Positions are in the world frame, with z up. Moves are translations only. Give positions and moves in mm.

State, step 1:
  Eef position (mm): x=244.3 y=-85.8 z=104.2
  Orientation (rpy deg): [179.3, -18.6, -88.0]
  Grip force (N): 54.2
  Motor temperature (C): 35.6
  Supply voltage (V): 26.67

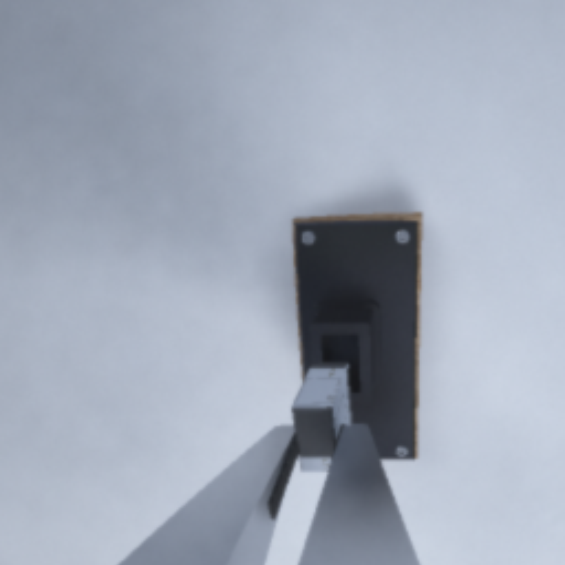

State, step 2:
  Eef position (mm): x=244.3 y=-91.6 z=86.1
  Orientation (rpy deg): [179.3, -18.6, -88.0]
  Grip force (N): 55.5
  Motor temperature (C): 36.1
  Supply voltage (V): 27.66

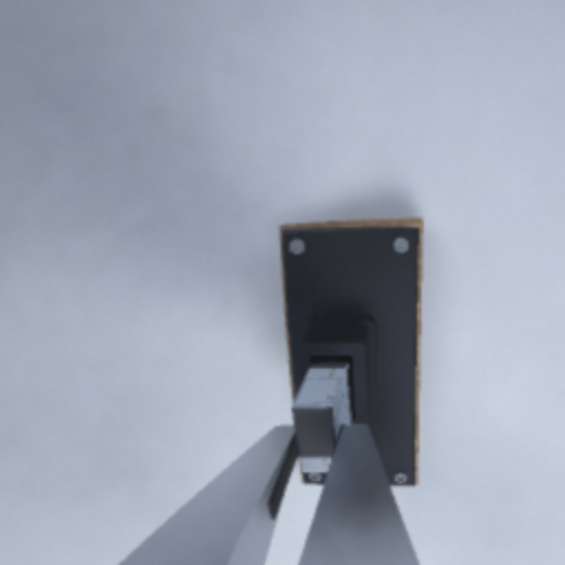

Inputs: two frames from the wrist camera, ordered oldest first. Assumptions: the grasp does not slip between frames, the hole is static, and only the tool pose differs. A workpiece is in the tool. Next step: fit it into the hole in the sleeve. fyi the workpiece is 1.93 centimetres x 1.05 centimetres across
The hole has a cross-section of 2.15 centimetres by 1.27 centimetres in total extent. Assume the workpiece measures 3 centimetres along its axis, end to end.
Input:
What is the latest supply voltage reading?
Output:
27.66 V

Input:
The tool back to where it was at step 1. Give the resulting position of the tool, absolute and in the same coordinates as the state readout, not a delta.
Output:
x=244.3 y=-85.8 z=104.2
